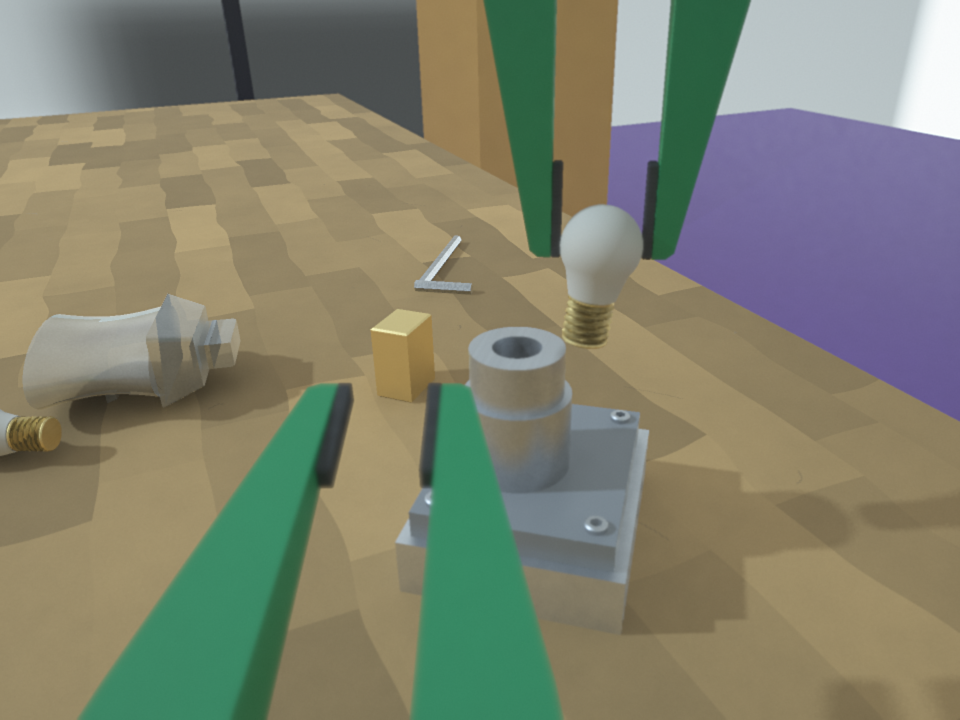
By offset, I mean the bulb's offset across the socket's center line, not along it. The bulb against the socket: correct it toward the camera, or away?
toward the camera

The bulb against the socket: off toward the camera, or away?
away

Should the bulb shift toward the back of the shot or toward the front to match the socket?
Toward the front

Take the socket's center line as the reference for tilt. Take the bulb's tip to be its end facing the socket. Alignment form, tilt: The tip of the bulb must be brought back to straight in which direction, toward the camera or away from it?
The tip must be brought back 3° away from the camera.

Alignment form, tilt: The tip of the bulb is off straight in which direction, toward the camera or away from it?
The tip is off straight by 3° toward the camera.

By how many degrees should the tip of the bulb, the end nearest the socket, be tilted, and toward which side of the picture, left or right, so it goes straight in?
7° to the right

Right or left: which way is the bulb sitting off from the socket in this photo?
right
